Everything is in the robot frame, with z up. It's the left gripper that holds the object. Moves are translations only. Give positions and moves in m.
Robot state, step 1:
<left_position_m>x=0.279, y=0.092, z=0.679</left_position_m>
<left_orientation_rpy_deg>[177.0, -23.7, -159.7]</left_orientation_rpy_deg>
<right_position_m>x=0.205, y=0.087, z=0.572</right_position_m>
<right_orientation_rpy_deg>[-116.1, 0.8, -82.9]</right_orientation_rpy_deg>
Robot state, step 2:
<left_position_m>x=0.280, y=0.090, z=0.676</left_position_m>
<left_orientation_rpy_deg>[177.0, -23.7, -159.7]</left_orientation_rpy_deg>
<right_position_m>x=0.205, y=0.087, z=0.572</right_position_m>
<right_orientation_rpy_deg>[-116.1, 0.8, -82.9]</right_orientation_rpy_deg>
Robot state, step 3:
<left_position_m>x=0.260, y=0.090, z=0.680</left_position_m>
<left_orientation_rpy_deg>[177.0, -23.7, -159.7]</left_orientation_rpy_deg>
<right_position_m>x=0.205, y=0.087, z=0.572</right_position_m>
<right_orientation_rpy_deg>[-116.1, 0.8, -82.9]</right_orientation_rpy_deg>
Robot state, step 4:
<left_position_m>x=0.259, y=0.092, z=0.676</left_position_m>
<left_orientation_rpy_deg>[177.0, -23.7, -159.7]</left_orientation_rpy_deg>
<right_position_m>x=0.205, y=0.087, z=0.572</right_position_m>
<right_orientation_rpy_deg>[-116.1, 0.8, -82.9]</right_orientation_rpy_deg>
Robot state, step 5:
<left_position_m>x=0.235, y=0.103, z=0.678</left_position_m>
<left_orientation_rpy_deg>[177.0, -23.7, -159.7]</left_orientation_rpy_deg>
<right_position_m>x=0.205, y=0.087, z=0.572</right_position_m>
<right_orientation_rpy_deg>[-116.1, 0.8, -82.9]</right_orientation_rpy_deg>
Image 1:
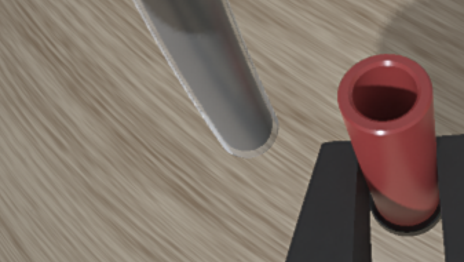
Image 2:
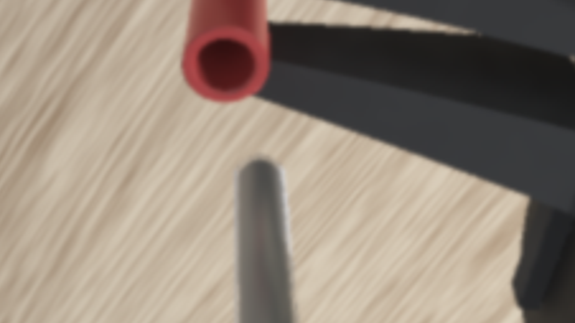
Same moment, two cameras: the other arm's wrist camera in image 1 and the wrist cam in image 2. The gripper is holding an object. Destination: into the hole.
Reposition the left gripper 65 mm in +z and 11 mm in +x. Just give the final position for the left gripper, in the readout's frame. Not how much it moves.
x=0.246, y=0.103, z=0.743
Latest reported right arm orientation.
[-116.1, 0.8, -82.9]
